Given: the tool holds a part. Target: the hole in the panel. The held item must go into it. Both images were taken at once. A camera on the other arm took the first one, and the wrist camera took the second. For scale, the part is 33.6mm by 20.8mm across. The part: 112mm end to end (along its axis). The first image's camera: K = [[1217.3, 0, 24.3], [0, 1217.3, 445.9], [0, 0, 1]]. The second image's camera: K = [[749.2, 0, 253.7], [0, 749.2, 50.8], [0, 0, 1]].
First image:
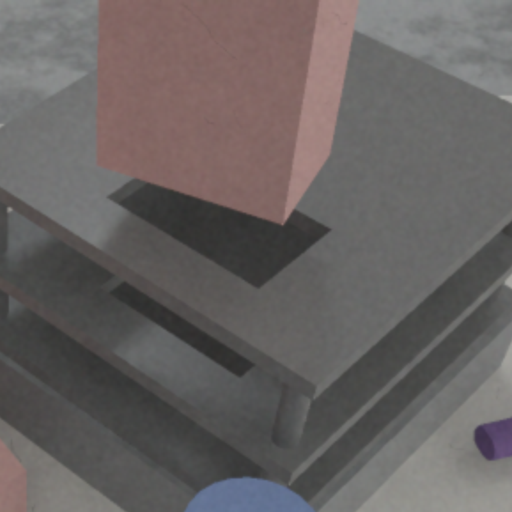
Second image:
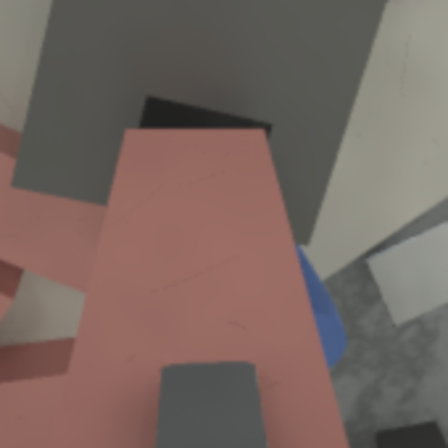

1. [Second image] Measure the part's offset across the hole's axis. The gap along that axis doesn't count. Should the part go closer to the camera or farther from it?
Closer
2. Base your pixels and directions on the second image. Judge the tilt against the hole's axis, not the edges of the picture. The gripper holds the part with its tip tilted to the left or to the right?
The tip is tilted to the right.
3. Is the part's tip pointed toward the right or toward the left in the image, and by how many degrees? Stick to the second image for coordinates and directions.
Toward the right, 2.4°
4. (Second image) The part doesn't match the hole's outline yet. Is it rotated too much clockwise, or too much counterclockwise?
It's rotated too much counterclockwise.
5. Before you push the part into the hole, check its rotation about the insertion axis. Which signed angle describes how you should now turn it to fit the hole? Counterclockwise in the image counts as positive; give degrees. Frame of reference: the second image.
-14.3°
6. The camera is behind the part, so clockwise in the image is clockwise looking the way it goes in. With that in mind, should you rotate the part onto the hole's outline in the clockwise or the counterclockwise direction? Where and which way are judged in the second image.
Rotate it in the clockwise direction.
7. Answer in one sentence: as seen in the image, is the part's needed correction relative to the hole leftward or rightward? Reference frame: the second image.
Its needed correction is rightward.
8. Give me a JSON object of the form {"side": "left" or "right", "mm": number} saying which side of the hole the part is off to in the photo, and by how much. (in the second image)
{"side": "left", "mm": 2.1}
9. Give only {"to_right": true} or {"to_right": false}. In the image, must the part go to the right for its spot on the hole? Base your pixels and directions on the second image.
{"to_right": true}
